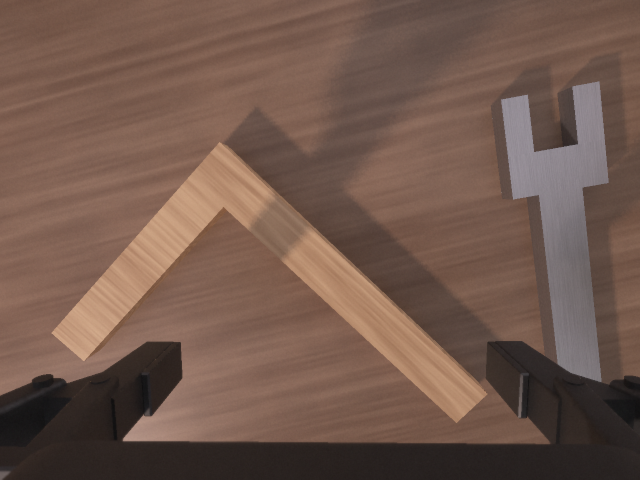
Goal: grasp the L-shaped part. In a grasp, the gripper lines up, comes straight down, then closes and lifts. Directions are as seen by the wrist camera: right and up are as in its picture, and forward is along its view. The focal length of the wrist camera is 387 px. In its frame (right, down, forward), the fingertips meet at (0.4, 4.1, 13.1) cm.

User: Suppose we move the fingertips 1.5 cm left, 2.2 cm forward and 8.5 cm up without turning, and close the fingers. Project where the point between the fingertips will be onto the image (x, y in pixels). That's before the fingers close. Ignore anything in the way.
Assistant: (292, 128)

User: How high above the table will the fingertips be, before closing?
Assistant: 0.6 cm

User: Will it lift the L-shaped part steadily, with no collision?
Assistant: No

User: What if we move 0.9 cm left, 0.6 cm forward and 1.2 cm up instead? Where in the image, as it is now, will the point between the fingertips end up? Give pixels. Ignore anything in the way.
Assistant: (306, 321)

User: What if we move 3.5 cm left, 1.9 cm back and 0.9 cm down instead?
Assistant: (213, 412)

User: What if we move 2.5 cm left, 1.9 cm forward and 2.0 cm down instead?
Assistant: (265, 395)

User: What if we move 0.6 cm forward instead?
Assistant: (331, 354)

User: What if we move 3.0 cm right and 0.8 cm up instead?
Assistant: (422, 336)
